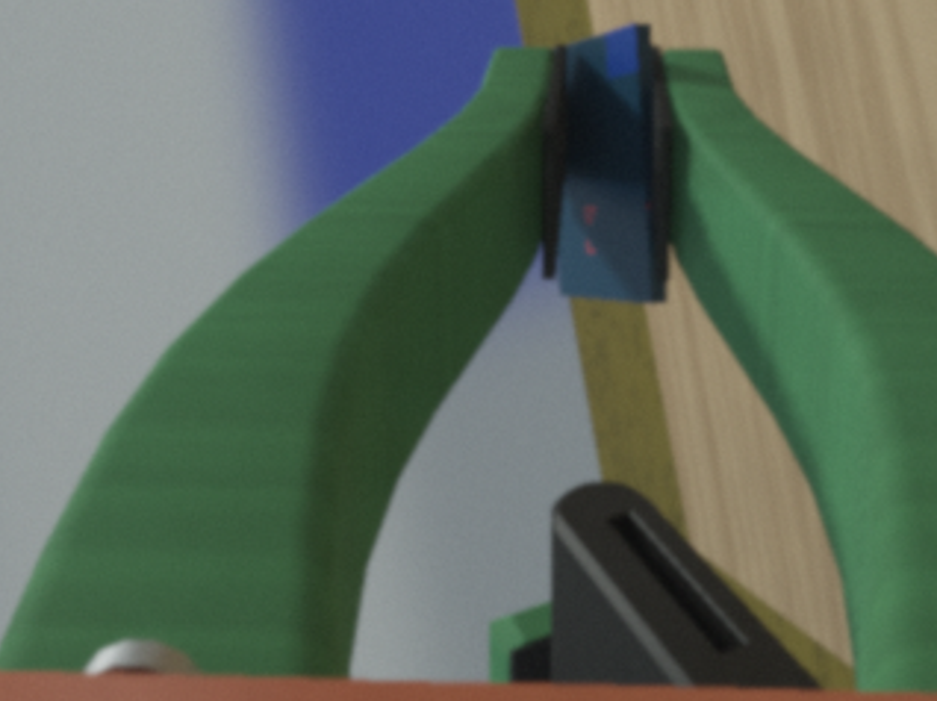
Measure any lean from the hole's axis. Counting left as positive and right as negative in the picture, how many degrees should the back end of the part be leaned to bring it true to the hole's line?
-4°
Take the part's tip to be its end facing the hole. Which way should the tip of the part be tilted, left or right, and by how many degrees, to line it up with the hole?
Left, 4 degrees
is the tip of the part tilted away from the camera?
no
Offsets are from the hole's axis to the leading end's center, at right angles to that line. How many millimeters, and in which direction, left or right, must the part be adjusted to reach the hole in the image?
7.8 mm, right
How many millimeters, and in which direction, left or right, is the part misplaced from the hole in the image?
7.8 mm, left
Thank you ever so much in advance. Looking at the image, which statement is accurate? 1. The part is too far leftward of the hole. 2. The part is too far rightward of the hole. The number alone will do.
1
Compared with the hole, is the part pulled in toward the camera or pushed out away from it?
Pushed out
